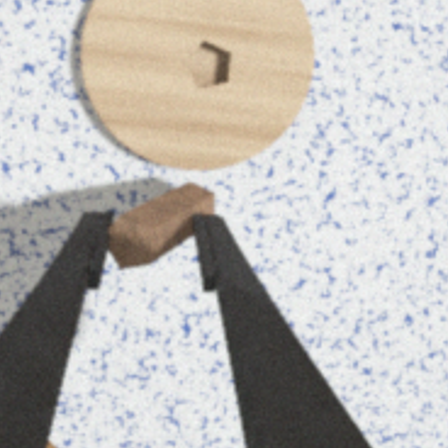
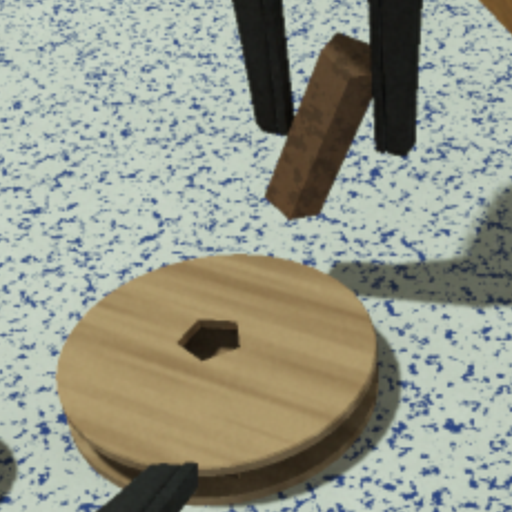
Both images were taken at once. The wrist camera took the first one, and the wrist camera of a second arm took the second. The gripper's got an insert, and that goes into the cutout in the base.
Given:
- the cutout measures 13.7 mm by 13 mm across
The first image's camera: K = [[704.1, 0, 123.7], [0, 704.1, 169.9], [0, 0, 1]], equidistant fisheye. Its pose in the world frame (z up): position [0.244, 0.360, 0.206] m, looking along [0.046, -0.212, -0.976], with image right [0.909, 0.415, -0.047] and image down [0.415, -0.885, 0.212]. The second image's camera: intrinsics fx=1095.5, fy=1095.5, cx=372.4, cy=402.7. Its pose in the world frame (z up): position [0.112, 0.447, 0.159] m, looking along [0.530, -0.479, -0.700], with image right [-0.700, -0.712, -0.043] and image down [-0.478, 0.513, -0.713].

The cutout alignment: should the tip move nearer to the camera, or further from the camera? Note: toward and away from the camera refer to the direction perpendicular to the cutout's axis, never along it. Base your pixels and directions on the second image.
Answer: Nearer
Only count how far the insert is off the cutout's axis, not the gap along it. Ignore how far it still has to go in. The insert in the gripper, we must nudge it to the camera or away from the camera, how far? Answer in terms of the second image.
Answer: To the camera, 30.0 mm.
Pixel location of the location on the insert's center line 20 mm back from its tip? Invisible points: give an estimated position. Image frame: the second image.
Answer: (320, 133)
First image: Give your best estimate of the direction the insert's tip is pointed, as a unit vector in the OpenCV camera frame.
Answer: [0.46, -0.17, 0.87]
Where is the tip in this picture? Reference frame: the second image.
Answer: (293, 199)
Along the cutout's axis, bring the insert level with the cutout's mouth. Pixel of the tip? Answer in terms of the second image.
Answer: (297, 240)
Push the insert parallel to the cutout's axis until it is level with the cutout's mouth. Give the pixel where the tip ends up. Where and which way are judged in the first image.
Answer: (194, 194)
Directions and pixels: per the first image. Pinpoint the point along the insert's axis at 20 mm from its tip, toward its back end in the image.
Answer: (166, 222)
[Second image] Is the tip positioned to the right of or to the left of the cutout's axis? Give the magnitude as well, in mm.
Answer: 21.8 mm right
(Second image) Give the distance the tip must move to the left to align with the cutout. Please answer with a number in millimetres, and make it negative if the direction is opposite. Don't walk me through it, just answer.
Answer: +21.8
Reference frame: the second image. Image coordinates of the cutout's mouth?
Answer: (210, 338)
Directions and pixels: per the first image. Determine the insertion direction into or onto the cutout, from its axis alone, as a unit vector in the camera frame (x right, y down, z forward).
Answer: [0.05, -0.21, 0.98]
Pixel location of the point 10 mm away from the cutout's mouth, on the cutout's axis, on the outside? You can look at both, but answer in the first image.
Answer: (212, 67)
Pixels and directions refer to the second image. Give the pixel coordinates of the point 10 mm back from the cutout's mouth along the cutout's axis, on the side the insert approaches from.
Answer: (203, 300)
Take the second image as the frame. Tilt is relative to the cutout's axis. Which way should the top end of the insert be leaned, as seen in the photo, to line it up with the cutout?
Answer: Left
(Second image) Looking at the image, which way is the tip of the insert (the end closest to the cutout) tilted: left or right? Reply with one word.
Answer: left
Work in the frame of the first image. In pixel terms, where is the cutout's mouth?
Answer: (209, 65)
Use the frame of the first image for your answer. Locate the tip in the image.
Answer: (196, 204)
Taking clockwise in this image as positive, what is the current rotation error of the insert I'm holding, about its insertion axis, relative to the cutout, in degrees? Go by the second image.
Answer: -5°
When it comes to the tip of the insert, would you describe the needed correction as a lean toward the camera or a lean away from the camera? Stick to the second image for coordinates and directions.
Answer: Toward
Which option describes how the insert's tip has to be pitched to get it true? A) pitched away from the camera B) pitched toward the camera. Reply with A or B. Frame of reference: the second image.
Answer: B
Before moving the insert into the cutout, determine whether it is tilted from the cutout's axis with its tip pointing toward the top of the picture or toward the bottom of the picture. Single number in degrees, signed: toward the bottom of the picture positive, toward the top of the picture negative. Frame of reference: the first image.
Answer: +1
